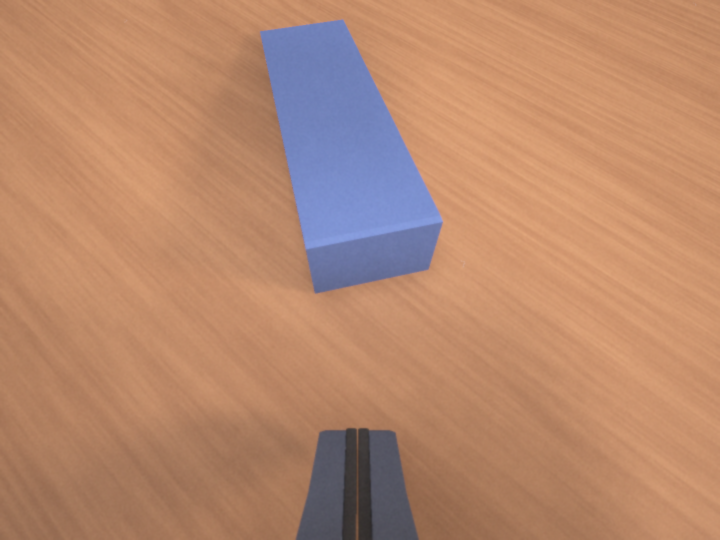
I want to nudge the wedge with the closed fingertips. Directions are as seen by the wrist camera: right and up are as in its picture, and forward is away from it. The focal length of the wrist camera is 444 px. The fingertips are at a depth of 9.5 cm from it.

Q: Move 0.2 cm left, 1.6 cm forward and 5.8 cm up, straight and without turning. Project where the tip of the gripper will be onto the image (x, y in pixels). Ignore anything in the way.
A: (350, 186)

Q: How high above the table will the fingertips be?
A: 2.5 cm

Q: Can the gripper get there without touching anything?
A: No

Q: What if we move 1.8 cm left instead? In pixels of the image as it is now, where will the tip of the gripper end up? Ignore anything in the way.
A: (271, 443)
